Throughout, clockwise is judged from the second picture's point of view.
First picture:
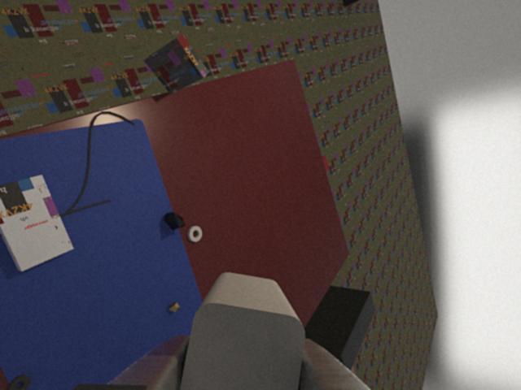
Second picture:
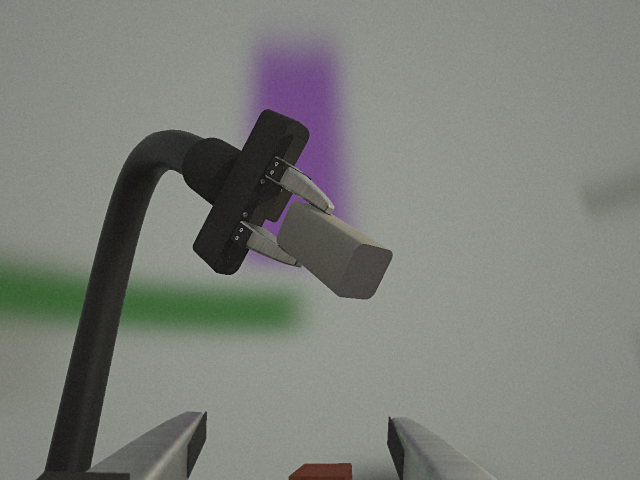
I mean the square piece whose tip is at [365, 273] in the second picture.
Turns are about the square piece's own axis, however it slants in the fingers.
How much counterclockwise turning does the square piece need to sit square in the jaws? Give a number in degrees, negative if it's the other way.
-8

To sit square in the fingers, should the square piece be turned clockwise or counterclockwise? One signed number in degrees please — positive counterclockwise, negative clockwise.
-8
